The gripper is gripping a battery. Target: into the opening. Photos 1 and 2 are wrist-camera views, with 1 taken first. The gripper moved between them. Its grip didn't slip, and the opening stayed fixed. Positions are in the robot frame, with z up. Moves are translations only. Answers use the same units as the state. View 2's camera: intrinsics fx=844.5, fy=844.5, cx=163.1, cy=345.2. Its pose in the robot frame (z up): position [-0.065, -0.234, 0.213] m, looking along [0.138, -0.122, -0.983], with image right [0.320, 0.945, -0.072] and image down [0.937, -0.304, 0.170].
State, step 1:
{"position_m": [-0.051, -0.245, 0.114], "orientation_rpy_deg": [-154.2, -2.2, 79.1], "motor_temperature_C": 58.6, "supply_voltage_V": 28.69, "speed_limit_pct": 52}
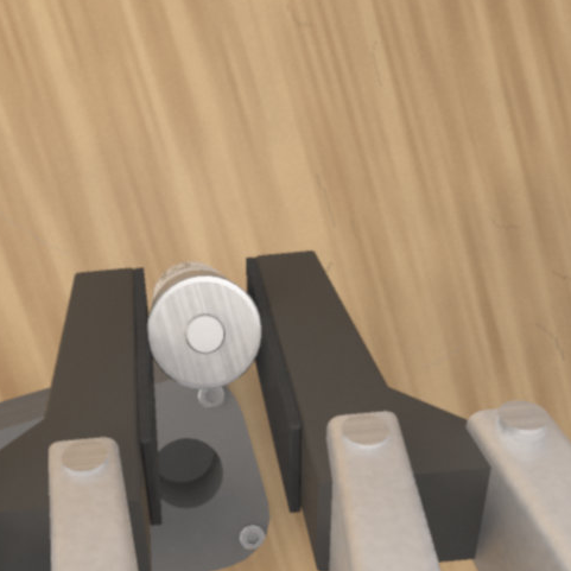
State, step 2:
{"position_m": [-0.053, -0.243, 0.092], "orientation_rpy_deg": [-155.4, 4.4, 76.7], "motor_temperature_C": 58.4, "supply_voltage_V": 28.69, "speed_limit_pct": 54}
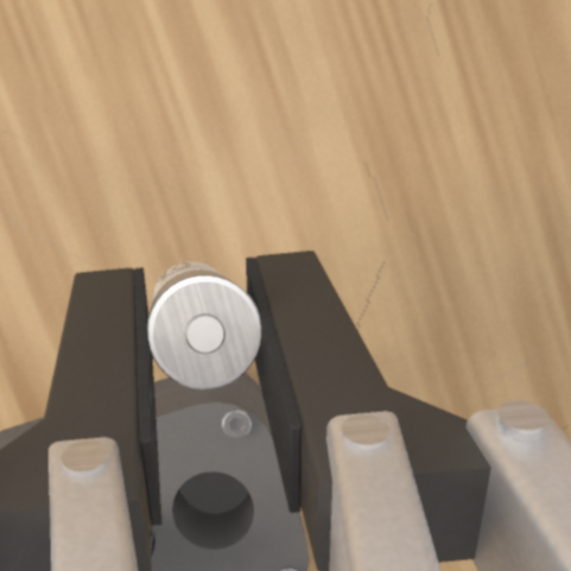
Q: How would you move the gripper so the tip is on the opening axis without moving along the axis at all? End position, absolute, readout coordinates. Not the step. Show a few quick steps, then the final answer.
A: Now at [-0.053, -0.243, 0.092]
Move by [0.040, -0.009, 0.000]
x: -0.053 + 0.040 = -0.013
y: -0.243 - 0.009 = -0.252
z: 0.092 + 0.000 = 0.092
Final answer: [-0.013, -0.252, 0.092]

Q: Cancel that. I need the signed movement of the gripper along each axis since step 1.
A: [-0.002, 0.002, -0.022]

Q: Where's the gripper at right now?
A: [-0.053, -0.243, 0.092]
